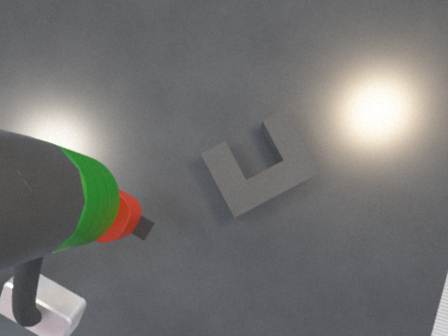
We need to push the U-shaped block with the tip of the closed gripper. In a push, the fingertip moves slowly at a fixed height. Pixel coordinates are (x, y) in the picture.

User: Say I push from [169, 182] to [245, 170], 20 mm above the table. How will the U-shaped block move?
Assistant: It slides along with almost no turn.
